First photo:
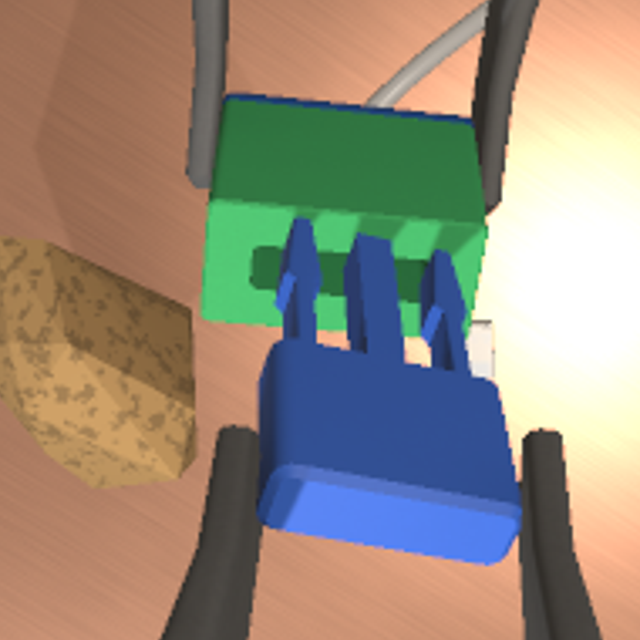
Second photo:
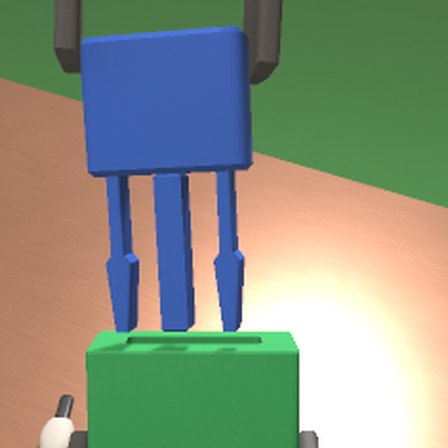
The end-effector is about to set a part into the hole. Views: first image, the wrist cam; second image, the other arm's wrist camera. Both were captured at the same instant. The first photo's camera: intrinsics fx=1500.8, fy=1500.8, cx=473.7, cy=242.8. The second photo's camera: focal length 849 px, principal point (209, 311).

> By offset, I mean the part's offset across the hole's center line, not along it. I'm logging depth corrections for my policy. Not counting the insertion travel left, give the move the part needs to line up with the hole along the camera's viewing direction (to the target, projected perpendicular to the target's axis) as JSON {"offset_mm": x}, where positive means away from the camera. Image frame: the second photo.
{"offset_mm": 5.7}
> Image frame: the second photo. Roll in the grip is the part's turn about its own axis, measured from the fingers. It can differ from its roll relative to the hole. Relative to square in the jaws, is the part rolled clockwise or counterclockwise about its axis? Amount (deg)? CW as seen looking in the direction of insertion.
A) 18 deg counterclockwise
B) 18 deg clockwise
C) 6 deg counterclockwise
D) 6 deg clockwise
B
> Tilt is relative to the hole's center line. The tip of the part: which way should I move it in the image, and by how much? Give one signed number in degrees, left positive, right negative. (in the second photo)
3°
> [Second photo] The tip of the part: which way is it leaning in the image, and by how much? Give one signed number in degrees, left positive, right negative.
-3°
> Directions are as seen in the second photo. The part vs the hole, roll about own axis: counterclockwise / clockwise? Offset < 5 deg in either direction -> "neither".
Clockwise
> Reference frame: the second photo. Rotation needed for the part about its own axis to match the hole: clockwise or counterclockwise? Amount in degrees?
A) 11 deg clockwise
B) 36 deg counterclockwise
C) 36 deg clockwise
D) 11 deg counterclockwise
D
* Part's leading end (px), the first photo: (366, 253)
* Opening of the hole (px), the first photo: (342, 274)
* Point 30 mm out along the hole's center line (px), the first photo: (341, 420)
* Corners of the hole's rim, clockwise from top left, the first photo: (252, 244), (436, 261), (429, 304), (248, 288)
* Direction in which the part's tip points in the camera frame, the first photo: [-0.11, -0.56, 0.82]
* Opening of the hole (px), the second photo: (194, 339)
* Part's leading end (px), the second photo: (179, 329)
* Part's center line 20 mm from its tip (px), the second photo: (172, 213)
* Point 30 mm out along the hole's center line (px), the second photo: (193, 172)
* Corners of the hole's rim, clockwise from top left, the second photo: (128, 336), (260, 336), (262, 343), (124, 343)
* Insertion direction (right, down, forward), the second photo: [0.00, 0.99, 0.16]
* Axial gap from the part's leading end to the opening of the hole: 3.1 mm
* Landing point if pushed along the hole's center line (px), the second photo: (179, 346)
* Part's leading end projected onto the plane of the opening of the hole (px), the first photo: (366, 240)
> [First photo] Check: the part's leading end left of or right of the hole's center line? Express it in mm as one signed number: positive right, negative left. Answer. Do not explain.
+3.2
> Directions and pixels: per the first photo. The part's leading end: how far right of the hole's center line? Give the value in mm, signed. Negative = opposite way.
+3.2
